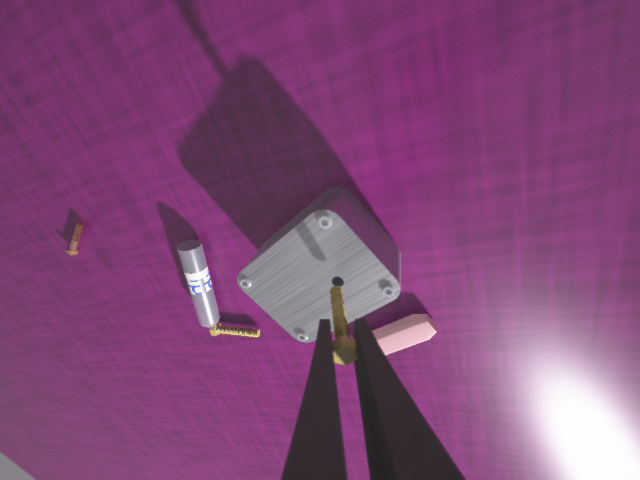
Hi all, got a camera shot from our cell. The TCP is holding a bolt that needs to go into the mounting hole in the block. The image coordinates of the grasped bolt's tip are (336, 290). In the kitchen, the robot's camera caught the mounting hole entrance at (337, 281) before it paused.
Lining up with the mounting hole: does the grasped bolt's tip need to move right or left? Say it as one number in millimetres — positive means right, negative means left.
-0.4
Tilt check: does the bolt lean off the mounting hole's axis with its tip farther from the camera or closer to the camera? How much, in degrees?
8° farther
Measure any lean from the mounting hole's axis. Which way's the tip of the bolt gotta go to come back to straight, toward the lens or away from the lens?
Toward
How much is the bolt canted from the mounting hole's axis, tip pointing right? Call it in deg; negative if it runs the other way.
-14
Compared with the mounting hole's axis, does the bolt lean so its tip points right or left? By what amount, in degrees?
14° left
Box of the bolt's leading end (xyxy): [330, 285, 342, 295]
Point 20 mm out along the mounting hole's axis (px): (327, 314)
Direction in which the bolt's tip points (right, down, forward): [-0.03, -0.41, 0.91]
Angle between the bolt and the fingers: 0°
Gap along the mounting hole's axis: 6.4 mm
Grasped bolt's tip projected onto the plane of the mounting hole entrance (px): (338, 281)
